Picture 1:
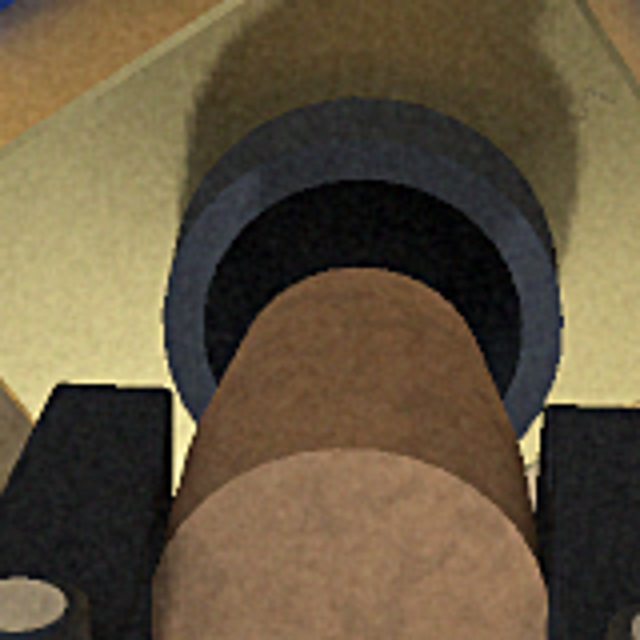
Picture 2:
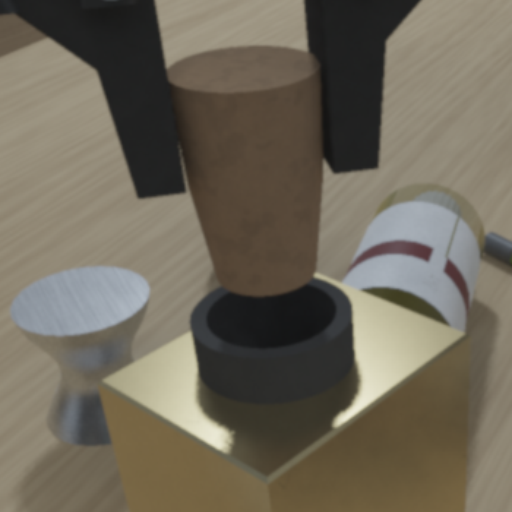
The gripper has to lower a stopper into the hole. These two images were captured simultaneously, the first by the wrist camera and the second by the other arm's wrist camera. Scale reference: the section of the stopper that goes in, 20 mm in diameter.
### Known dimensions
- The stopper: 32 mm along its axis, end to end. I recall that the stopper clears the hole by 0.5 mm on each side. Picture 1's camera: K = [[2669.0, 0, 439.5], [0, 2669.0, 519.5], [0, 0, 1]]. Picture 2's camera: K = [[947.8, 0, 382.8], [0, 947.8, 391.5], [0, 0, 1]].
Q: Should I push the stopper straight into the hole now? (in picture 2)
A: Yes. It's lined up and straight, so push it straight in.
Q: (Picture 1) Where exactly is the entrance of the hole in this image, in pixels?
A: x=363, y=331
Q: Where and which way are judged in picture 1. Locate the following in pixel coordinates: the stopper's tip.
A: x=360, y=383
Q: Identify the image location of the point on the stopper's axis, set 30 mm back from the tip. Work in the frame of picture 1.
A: x=349, y=615
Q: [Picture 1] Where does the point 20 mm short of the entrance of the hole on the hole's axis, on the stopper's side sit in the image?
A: x=356, y=462
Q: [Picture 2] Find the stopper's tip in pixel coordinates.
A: x=266, y=271
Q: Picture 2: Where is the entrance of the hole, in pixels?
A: x=271, y=312
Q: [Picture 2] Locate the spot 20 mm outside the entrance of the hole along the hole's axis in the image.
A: x=258, y=197
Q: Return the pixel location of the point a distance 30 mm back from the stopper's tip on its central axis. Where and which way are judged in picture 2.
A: x=244, y=79
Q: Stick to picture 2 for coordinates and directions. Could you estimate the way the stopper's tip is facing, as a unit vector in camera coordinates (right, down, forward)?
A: [0.03, 0.81, 0.58]
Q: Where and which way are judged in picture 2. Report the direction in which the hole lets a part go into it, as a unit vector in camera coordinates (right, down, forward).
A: [0.03, 0.81, 0.59]
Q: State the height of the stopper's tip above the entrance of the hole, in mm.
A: 7 mm
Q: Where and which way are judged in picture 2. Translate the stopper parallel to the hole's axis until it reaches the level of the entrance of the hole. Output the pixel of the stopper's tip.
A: x=271, y=311
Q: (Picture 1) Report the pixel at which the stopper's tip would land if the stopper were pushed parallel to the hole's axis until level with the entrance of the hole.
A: x=362, y=337
